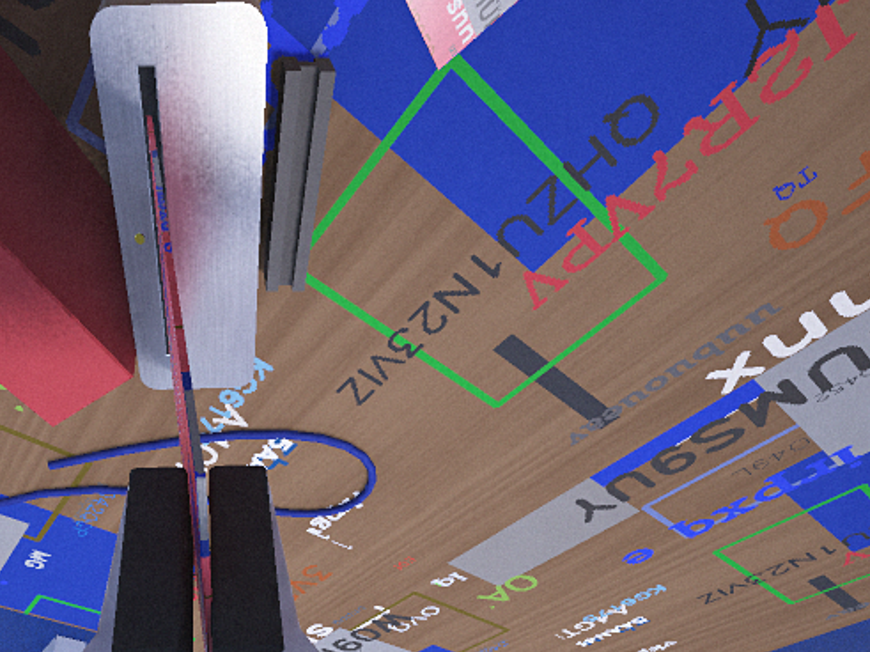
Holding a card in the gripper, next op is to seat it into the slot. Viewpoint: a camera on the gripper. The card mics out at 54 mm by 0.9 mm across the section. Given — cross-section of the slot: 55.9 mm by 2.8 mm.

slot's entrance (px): [161, 237]
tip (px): [163, 266]
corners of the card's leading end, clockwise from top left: [147, 124], [152, 124], [174, 366], [170, 367]
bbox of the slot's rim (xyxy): [137, 66, 178, 354]
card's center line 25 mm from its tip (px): [172, 335]
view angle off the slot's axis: 25°
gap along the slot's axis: 0.5 mm
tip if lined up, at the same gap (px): [161, 238]
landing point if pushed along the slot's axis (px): [163, 264]
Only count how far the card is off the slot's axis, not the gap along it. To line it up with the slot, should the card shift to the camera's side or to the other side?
the camera's side
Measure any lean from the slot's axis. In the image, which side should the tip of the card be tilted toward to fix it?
Right
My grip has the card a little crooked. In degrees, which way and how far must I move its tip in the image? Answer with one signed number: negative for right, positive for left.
-6°
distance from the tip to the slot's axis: 5.7 mm
